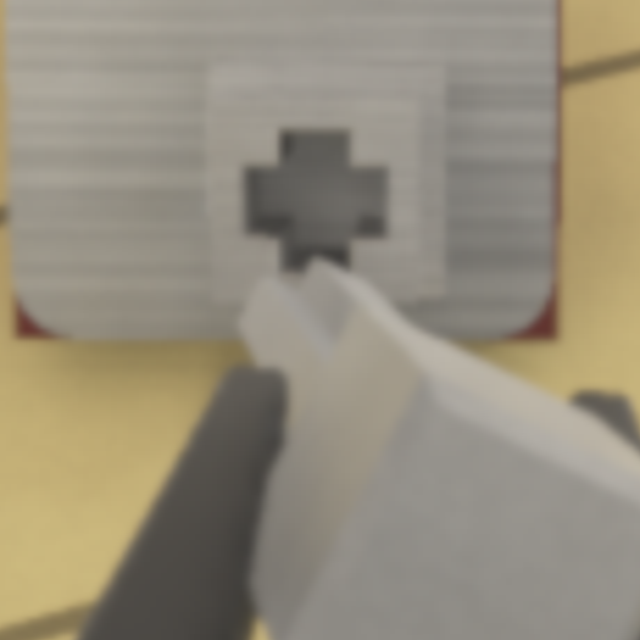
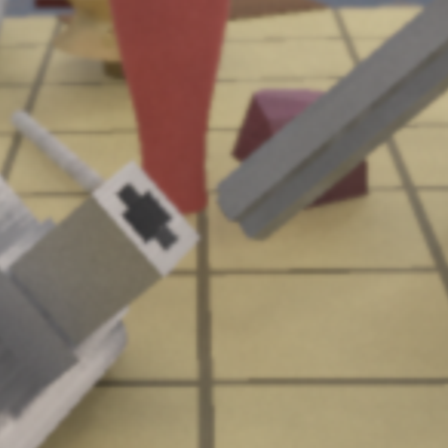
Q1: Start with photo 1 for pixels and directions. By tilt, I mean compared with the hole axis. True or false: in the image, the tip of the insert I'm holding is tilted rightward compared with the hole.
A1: False

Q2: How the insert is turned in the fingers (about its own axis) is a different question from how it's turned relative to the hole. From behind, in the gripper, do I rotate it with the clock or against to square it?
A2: against

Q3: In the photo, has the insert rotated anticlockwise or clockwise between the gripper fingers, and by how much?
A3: It has rotated 23° clockwise between the fingers.

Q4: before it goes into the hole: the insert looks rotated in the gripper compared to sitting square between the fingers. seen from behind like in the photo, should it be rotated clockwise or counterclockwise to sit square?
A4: counterclockwise

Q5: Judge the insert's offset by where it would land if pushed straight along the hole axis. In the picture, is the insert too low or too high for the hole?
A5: It's too low in the picture.

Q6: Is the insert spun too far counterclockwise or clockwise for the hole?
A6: Clockwise
